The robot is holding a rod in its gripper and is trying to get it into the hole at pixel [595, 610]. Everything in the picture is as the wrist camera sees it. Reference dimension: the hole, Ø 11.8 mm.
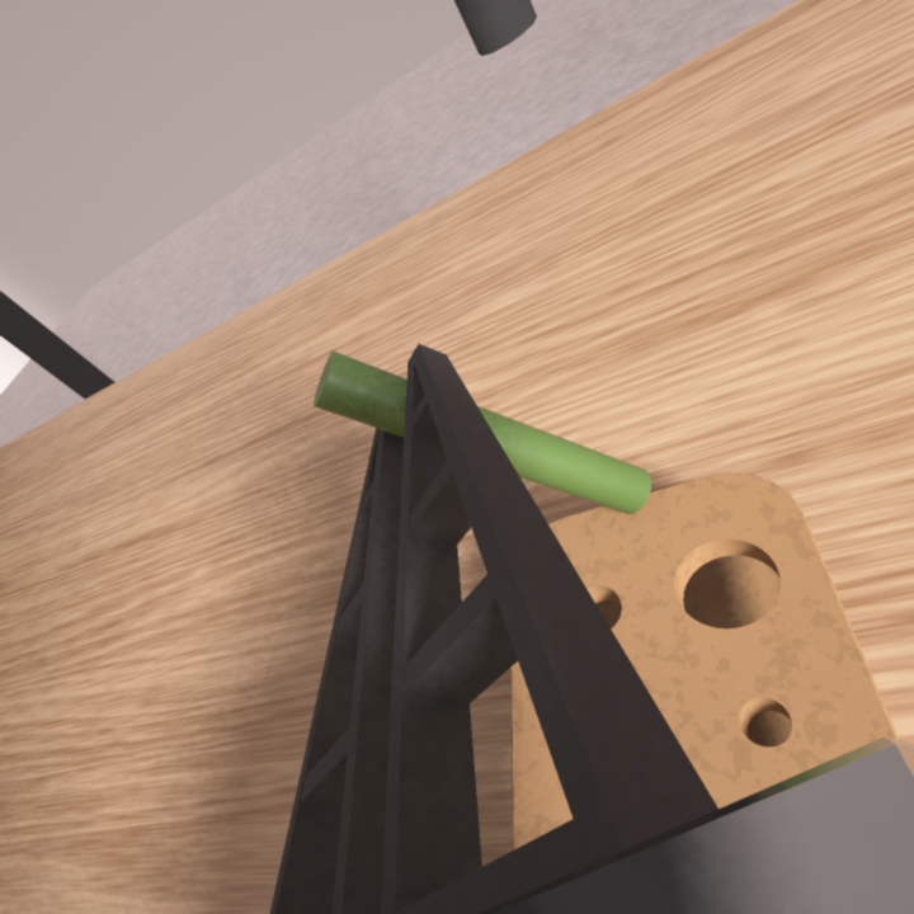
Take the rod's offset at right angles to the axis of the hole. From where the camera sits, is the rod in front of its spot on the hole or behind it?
behind
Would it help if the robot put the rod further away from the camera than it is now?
No
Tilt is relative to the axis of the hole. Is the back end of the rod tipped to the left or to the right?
left
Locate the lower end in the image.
(634, 491)
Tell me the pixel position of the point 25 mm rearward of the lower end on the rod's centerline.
(545, 458)
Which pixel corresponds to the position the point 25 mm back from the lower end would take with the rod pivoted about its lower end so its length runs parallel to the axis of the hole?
(595, 423)
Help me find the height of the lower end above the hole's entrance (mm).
4.1
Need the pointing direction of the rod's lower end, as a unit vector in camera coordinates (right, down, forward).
[0.89, 0.30, 0.34]
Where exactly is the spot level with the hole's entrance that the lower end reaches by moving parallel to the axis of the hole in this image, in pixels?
(639, 500)
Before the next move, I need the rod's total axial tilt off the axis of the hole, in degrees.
32
